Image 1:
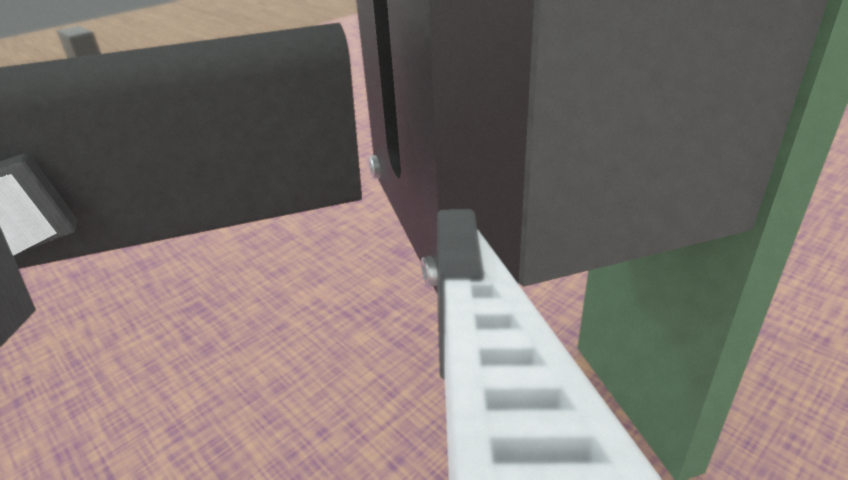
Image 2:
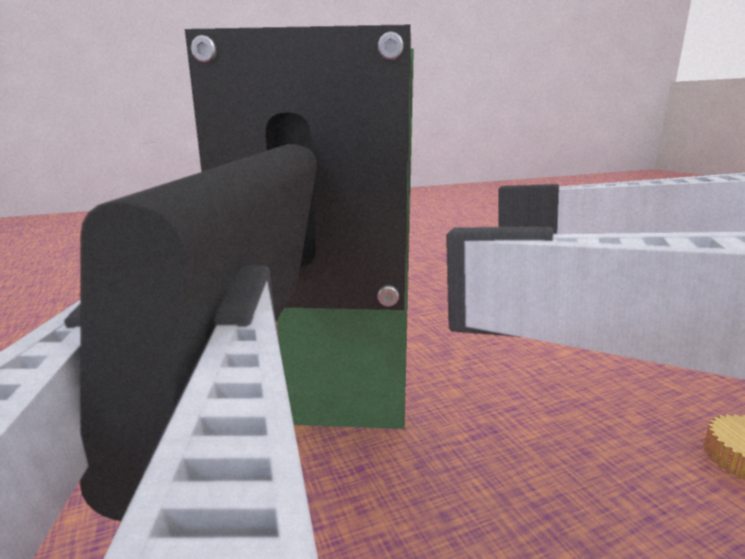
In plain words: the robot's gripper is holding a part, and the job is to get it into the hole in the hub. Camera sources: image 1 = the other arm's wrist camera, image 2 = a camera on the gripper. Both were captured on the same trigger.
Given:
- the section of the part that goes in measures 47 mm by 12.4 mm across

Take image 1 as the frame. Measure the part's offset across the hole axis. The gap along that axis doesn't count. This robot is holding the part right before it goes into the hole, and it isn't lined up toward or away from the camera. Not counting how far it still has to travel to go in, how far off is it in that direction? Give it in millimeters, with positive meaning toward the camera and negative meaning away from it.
-2.7 mm
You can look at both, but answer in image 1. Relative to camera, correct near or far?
Near
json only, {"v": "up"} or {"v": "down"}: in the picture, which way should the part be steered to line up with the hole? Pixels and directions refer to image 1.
{"v": "up"}
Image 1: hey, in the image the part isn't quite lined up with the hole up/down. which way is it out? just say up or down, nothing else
down
